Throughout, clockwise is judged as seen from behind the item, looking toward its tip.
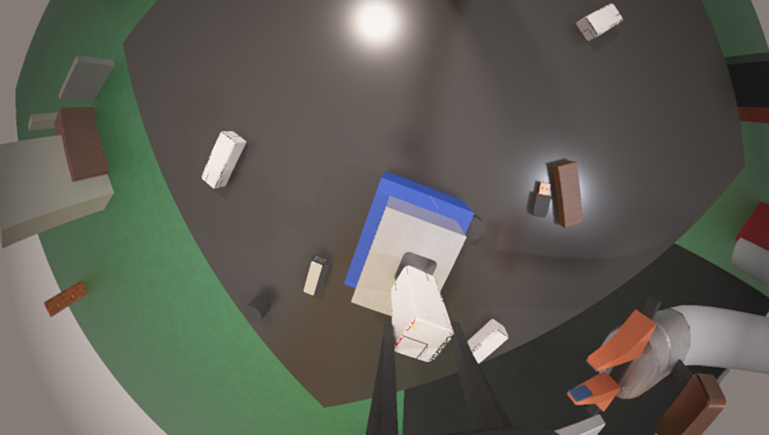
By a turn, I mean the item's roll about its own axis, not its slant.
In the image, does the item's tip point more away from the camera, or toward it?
away
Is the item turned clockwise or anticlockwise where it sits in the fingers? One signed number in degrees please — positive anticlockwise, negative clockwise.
-27
